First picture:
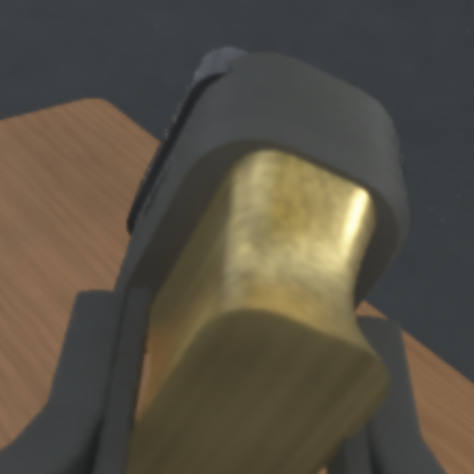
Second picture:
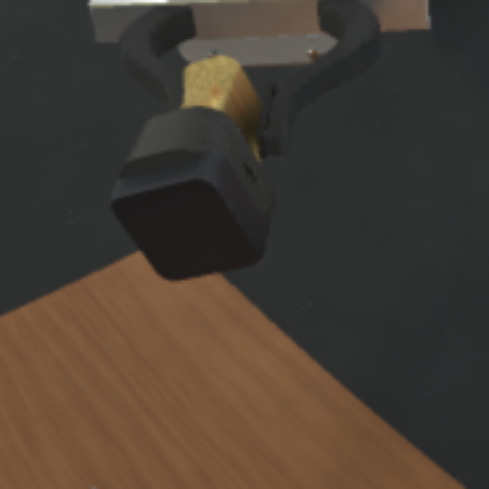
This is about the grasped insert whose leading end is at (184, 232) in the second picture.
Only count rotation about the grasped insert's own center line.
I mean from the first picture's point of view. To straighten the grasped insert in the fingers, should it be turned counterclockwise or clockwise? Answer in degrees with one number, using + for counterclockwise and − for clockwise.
19
